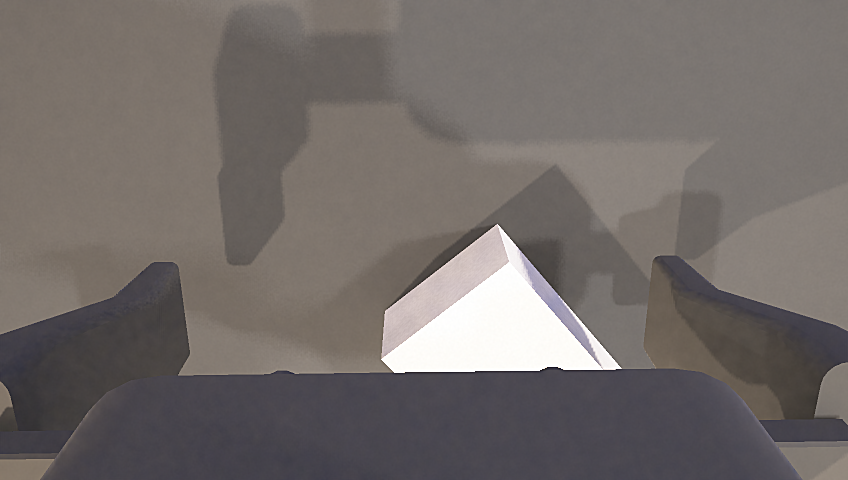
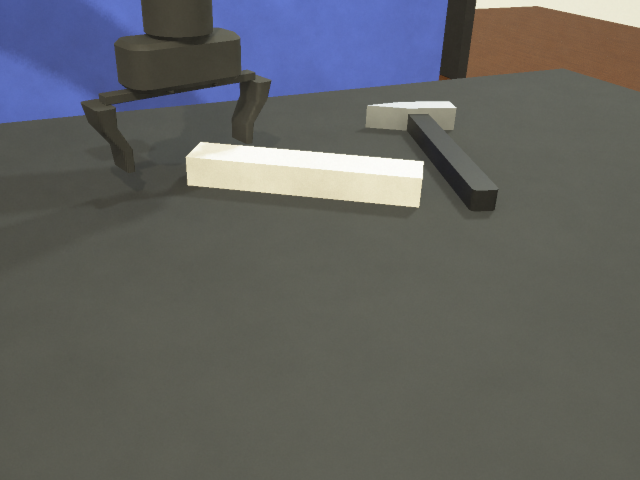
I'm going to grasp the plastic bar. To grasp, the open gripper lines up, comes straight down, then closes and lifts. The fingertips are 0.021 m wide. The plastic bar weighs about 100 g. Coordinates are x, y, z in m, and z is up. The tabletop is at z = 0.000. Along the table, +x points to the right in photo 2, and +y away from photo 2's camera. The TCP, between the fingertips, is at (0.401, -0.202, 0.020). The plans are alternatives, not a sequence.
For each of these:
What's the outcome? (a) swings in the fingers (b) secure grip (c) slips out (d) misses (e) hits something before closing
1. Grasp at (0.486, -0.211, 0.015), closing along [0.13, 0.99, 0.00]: b
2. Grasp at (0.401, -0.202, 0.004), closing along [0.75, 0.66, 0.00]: c
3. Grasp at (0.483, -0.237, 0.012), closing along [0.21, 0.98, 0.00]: b
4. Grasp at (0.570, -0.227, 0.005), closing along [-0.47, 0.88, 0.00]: c
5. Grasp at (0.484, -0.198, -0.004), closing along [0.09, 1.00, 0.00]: e
